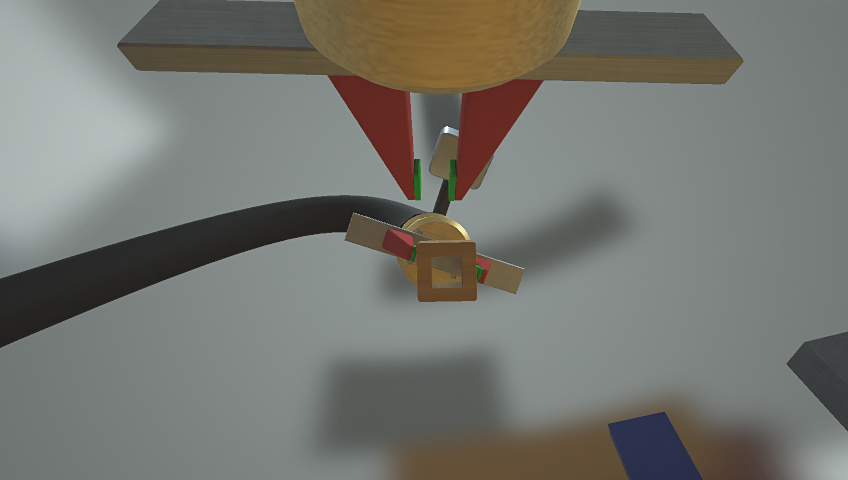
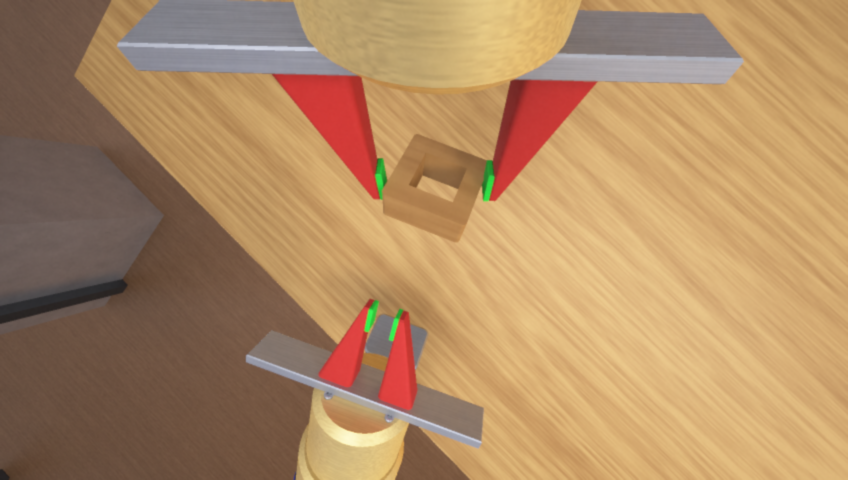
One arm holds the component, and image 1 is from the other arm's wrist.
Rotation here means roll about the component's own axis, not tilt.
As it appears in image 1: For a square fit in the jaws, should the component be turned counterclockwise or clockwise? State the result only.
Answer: Clockwise
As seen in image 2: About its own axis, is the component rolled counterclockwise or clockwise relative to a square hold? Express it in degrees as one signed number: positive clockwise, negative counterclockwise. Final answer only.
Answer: 20
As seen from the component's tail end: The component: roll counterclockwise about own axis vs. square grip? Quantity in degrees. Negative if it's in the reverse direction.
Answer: -20
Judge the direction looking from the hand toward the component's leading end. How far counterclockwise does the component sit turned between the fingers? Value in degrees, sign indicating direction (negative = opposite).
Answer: -20
